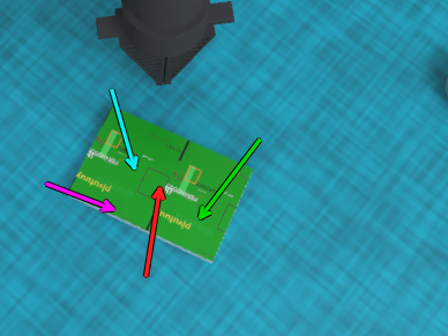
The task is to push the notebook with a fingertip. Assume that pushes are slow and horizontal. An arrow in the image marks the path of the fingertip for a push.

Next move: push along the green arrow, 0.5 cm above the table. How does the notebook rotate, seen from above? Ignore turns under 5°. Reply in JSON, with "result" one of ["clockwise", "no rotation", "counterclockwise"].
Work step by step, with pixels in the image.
The push goes from (259, 140) to (200, 217).
In the image, it goes mostly down.
The center of mass is at (160, 182).
The push's line passes right of the center of mass.
Pushing down, right of the center of mass, turns it clockwise.
Answer: {"result": "clockwise"}
